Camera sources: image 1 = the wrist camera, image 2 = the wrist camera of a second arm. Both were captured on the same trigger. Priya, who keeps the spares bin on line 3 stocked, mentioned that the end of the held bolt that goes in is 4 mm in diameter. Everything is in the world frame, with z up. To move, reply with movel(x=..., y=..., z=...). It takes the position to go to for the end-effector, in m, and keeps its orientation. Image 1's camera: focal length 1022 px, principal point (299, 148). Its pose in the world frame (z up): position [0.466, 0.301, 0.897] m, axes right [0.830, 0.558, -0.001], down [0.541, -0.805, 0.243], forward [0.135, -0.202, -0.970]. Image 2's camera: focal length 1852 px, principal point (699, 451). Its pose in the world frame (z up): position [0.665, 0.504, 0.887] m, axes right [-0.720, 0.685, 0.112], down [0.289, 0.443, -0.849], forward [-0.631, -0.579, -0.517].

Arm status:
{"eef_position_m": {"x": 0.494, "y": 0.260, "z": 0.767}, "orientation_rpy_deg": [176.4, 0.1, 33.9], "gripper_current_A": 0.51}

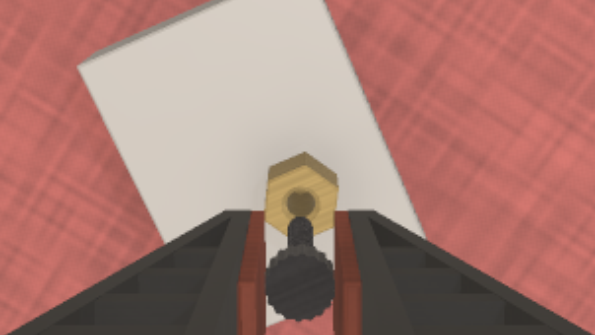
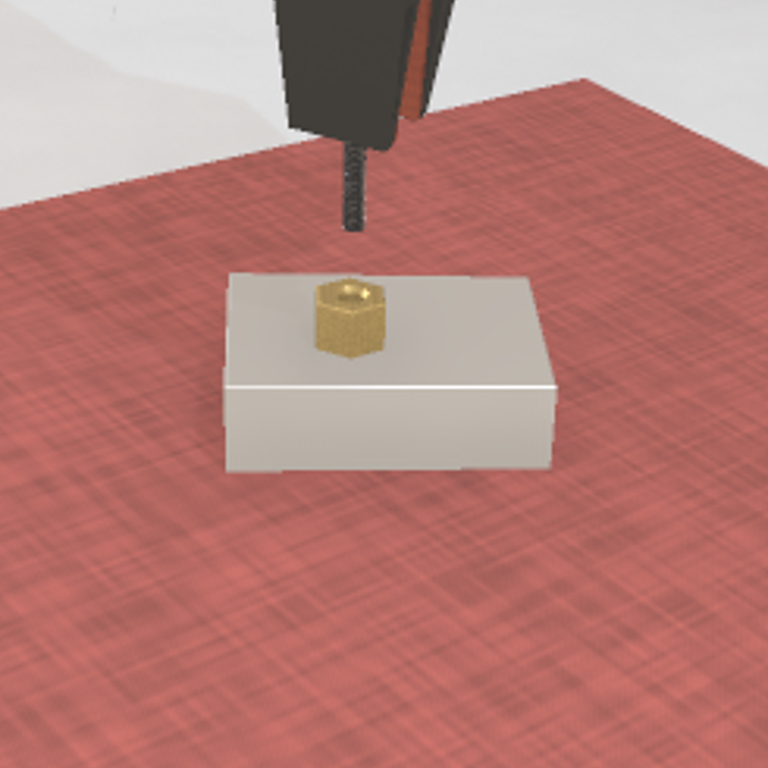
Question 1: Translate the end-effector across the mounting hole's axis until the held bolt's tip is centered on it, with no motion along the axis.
movel(x=0.494, y=0.260, z=0.767)
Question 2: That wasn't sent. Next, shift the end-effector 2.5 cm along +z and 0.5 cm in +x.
movel(x=0.499, y=0.260, z=0.792)
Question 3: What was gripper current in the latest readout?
0.51 A
